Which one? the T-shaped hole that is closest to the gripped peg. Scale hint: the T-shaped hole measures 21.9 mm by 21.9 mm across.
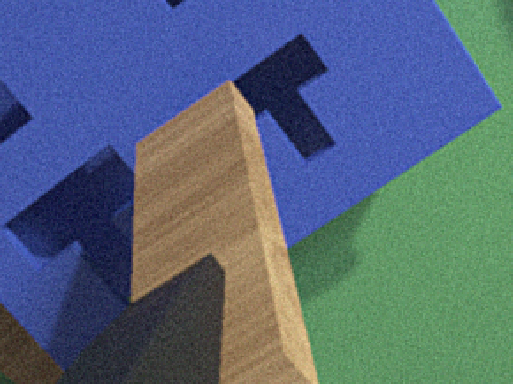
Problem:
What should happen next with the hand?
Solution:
Tilt the gripped peg's tail end 6° left and 9° towards the camera, pivoting on its tip. Move the gripped peg 13.3 mm right and 4.5 mm towards the camera. Then push it straight in.
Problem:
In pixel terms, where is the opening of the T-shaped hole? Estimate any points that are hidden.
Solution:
x=288, y=110
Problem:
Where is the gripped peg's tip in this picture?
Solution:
x=215, y=152
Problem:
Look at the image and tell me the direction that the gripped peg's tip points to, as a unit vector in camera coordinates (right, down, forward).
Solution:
[-0.07, -0.56, 0.83]
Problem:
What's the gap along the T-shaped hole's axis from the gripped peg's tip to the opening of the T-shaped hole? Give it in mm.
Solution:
13.0 mm
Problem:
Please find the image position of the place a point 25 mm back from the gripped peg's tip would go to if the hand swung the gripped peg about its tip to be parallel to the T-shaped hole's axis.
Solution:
x=208, y=203
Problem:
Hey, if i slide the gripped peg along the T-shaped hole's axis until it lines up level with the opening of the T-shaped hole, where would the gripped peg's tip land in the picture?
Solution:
x=218, y=131
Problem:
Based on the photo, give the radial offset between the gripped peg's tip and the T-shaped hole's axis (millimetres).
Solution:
14.0
